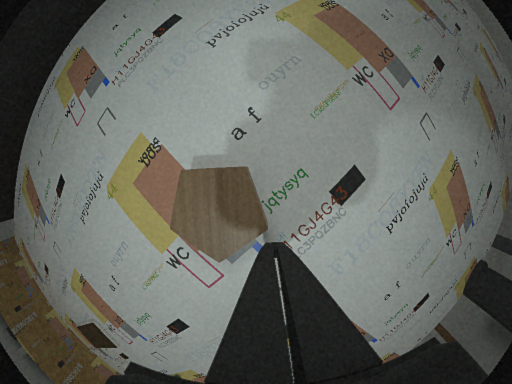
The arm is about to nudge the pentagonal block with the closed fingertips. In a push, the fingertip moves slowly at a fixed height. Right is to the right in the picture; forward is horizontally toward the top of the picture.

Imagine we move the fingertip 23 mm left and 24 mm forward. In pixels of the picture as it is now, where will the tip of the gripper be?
[245, 218]

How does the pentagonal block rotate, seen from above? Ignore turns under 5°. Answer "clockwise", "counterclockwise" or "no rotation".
counterclockwise
